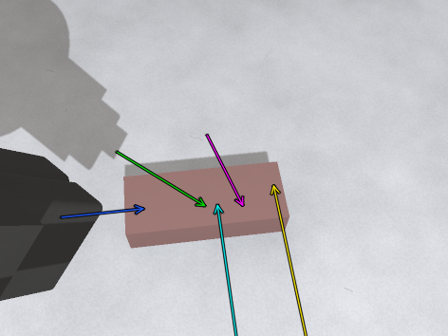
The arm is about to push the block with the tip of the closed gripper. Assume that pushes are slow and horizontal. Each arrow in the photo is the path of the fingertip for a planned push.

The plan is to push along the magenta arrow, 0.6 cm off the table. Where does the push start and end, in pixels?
From [207, 135] to [242, 205]

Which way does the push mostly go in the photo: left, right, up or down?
down

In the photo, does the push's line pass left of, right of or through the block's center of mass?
Right of it

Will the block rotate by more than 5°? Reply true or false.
true
